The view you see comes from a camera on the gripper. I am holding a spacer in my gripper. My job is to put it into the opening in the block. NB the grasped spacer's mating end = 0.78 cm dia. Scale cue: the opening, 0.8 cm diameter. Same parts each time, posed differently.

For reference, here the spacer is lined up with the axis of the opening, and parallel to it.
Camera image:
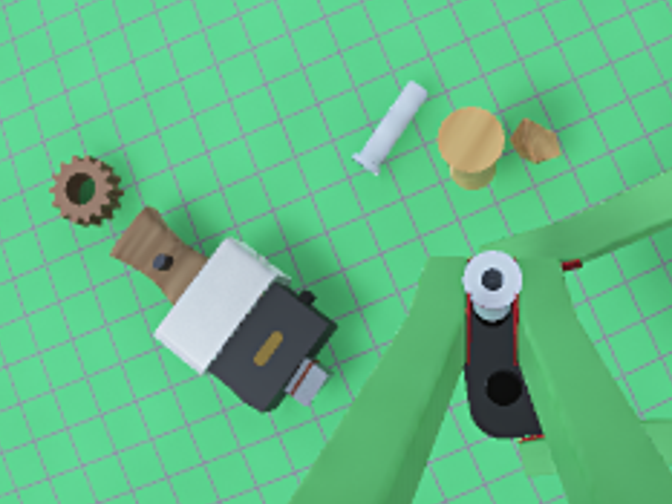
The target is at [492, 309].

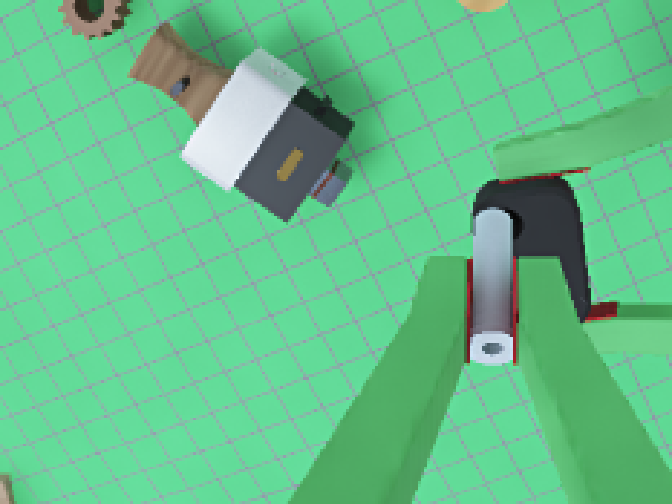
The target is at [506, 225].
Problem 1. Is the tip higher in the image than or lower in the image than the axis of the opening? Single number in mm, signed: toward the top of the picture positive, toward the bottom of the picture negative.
8.1

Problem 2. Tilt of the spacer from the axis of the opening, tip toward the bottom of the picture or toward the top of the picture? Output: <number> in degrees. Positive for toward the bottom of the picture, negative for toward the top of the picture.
-33

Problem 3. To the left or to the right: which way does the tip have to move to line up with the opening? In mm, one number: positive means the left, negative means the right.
-3.1

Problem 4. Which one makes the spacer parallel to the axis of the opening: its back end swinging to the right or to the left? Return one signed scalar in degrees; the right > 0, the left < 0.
0

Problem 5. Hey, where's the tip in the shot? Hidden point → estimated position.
[492, 222]

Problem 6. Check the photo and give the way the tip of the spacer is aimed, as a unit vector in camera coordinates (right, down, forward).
[0.00, -0.63, 0.78]

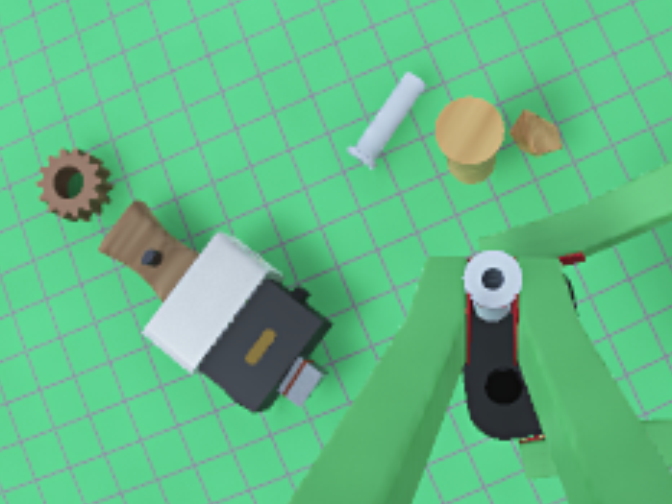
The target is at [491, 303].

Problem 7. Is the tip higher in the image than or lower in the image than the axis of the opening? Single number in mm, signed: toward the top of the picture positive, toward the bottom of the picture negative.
0.0

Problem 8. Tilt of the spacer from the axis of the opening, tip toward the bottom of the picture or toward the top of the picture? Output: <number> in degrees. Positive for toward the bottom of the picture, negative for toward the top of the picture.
0

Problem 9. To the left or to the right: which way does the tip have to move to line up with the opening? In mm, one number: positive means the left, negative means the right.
0.1

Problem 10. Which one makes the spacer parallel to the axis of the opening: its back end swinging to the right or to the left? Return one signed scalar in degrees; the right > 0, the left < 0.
0

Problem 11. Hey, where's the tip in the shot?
[492, 303]

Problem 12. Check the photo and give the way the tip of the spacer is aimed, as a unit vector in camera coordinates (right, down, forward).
[-0.01, 0.35, 0.94]

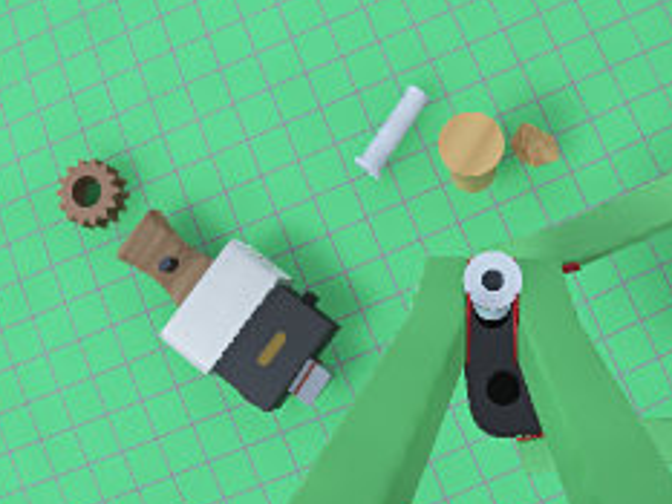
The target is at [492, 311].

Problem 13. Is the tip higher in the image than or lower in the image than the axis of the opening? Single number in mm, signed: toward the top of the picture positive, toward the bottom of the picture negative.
-0.1

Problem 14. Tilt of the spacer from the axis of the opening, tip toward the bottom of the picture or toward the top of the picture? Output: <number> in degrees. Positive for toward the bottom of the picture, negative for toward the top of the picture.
0

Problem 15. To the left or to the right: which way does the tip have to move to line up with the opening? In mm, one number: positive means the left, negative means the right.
0.0

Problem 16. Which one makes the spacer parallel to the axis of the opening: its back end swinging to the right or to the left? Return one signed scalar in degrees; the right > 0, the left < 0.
0

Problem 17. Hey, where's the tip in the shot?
[492, 301]

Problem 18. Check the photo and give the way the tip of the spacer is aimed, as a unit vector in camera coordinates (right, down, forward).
[-0.01, 0.34, 0.94]

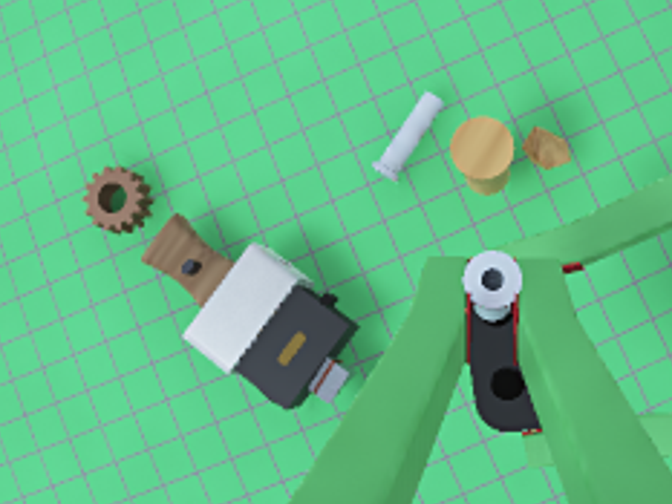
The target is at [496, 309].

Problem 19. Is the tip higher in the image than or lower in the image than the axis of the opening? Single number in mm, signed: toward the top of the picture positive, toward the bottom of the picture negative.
-1.6

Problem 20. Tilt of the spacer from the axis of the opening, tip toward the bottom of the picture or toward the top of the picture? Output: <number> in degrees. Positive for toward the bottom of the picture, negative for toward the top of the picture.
0

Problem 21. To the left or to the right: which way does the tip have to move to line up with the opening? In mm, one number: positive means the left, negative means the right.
-0.1

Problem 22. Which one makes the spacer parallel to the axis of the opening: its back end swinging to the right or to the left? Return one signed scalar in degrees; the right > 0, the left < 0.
-2

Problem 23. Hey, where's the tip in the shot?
[492, 302]

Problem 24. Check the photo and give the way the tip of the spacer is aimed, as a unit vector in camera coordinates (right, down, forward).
[0.00, 0.35, 0.94]

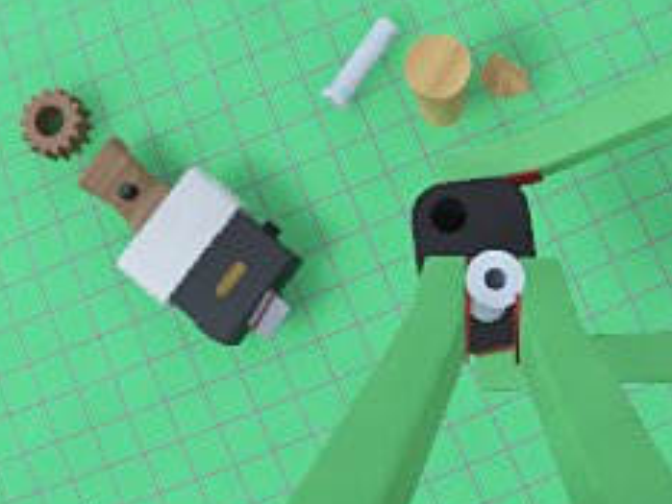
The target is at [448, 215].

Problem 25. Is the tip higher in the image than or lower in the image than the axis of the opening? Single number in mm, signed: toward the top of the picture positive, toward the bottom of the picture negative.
-19.6

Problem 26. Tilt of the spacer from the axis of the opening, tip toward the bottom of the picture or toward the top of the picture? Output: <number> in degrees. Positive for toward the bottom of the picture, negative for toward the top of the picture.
0

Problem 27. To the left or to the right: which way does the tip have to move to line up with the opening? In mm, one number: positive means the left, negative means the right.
8.5

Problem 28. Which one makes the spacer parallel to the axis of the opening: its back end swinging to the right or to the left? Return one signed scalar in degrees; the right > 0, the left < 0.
-2

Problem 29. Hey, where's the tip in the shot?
[487, 303]

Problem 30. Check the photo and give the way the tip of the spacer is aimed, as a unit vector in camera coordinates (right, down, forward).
[-0.05, 0.35, 0.93]

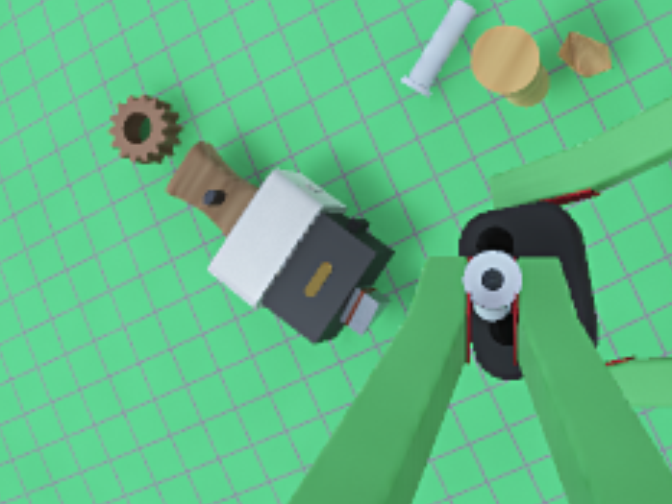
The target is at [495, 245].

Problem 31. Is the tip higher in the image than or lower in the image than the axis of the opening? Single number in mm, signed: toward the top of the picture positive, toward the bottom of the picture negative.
-12.3

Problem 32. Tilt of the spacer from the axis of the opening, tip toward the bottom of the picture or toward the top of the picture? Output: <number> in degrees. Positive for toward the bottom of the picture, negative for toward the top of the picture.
6

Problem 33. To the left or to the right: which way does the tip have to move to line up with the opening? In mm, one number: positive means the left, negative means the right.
-0.3

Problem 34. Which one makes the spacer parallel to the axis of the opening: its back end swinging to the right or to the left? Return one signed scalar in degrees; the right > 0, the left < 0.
-9

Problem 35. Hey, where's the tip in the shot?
[492, 302]

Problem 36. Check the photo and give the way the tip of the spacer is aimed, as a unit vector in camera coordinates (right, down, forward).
[0.00, 0.35, 0.94]

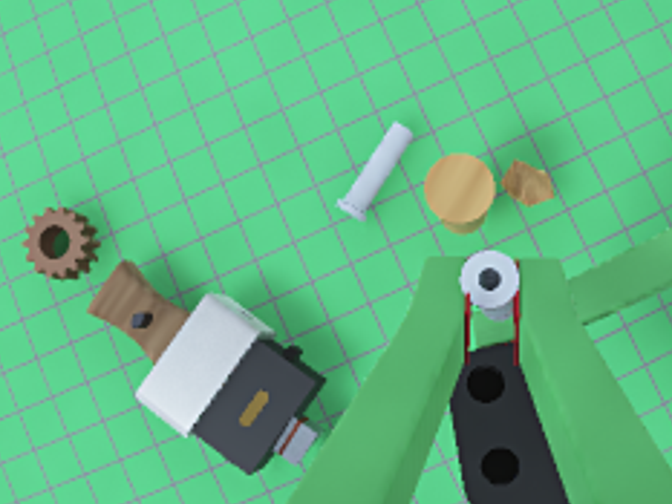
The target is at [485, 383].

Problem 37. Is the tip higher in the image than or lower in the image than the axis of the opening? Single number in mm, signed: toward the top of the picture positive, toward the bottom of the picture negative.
17.1

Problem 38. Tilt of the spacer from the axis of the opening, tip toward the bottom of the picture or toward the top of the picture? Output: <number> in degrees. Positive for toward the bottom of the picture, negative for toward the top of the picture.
0

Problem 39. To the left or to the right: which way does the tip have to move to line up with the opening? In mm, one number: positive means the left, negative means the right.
2.6

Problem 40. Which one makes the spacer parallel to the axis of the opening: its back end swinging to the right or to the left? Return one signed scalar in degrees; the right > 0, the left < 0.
3

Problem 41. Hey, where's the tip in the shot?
[498, 302]

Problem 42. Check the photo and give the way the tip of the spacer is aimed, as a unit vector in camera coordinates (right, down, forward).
[0.05, 0.35, 0.94]
